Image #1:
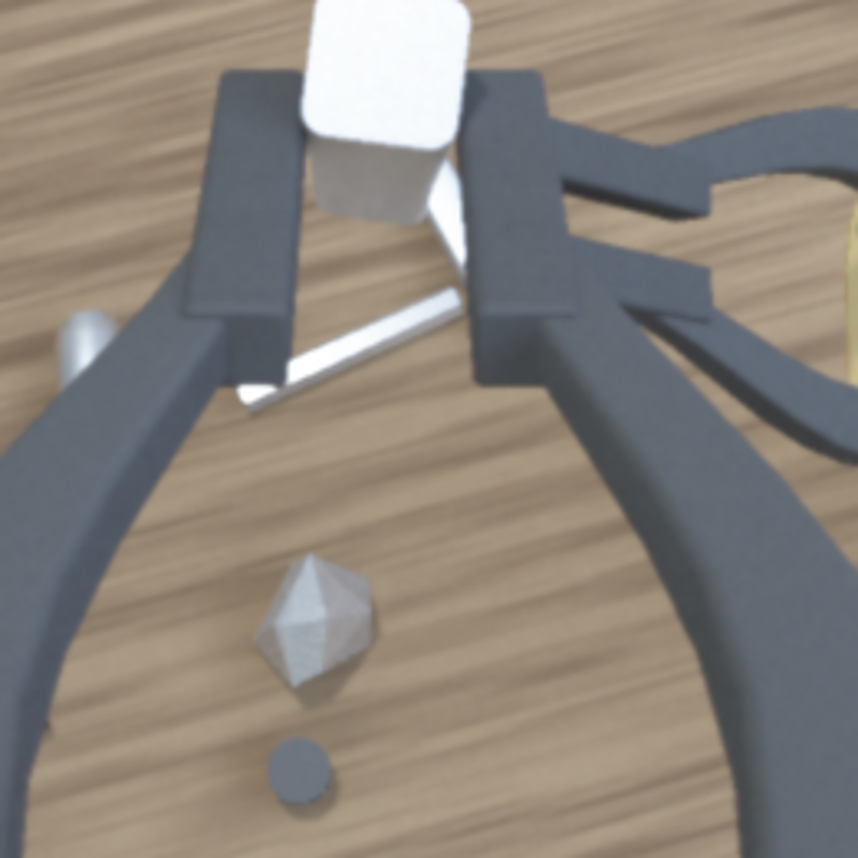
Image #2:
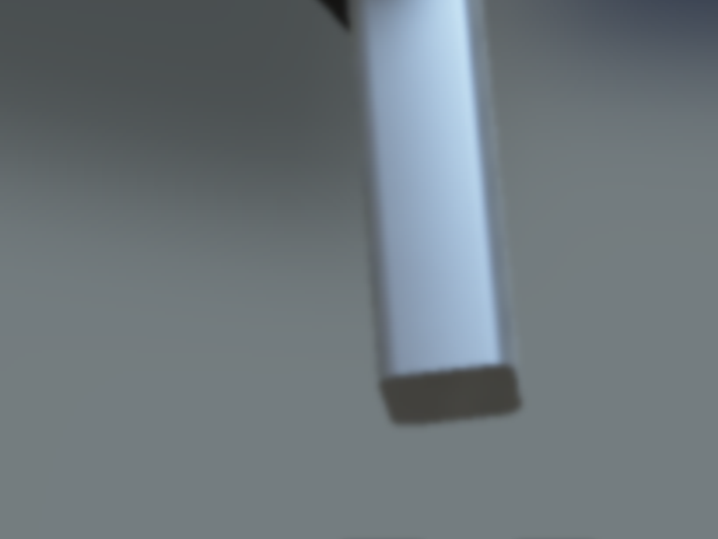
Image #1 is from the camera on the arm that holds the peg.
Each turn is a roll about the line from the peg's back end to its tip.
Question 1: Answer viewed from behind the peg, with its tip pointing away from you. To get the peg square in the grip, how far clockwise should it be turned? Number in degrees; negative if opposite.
-7.3
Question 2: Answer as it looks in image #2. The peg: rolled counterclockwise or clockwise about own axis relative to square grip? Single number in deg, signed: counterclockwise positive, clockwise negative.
7.3
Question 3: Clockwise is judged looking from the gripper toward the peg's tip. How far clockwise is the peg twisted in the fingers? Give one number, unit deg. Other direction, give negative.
7.3
